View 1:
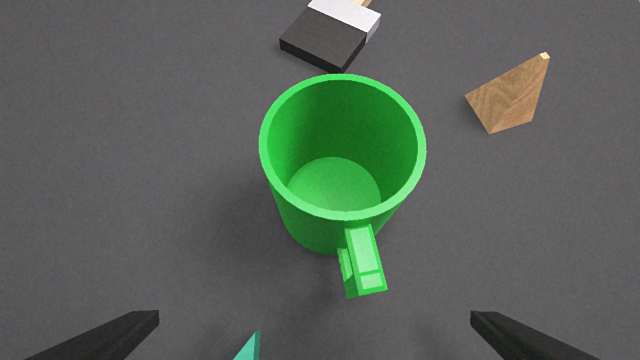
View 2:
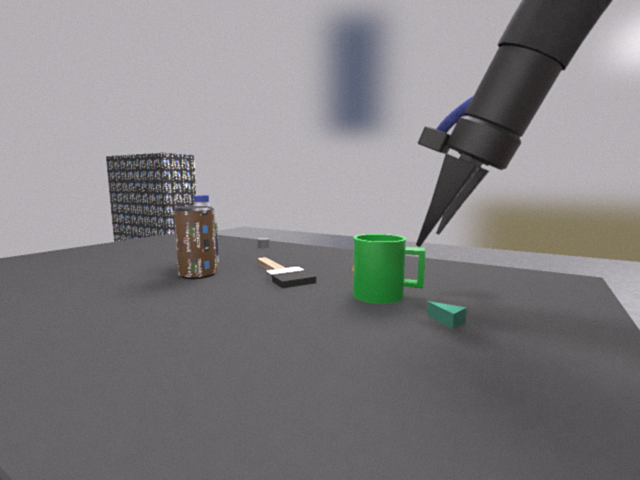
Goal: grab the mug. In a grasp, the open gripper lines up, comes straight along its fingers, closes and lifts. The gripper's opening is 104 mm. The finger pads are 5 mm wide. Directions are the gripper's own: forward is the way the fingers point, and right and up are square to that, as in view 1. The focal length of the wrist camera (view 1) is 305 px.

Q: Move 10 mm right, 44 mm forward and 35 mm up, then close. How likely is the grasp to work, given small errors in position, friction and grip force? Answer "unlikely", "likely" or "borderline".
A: borderline
